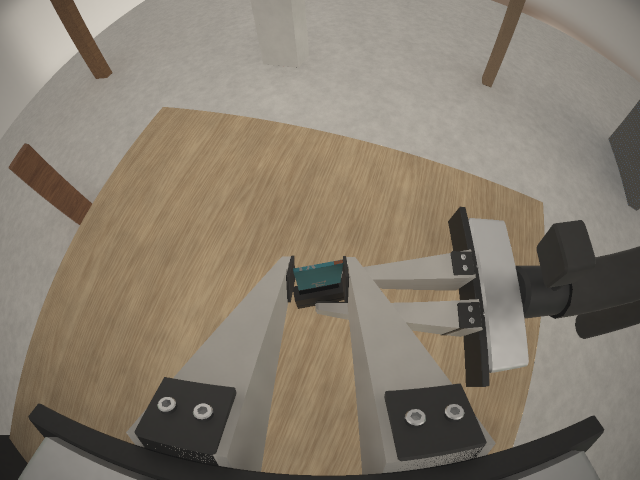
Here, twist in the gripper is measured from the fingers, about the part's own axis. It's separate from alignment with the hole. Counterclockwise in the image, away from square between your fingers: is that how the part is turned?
Yes

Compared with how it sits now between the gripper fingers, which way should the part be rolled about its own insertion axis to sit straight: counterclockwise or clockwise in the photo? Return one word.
clockwise

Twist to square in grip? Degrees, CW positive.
+12°
